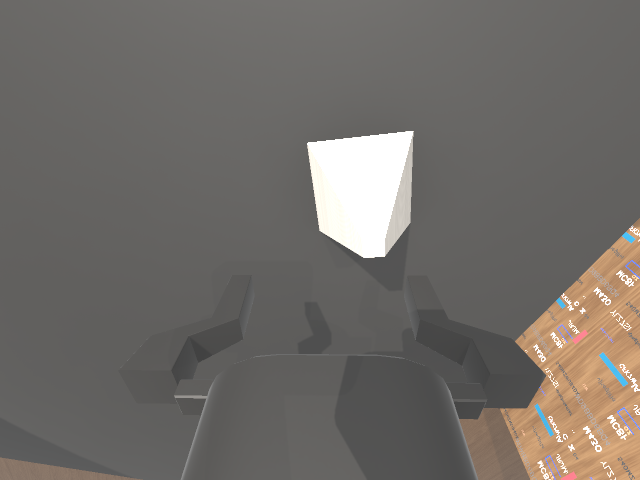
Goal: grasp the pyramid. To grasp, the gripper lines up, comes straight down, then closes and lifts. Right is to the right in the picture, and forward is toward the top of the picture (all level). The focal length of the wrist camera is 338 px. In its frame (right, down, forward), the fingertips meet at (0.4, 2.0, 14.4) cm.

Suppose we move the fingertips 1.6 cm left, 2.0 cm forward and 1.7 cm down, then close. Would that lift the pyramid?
No.
